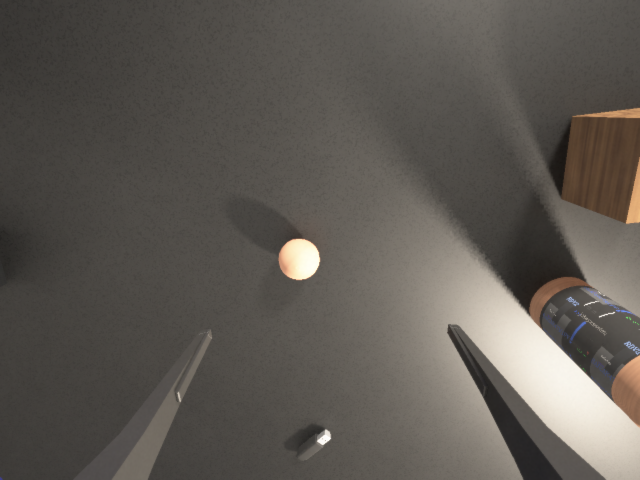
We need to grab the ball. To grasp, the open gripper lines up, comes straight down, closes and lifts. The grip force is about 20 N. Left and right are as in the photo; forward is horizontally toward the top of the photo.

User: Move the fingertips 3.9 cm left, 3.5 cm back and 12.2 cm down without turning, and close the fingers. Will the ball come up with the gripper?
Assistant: No

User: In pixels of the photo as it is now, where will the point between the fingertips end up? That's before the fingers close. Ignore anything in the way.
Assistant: [275, 274]

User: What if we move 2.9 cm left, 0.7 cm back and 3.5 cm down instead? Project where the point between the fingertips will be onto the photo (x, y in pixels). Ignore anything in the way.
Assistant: [271, 301]

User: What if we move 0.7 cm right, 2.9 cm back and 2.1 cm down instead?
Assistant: [342, 353]
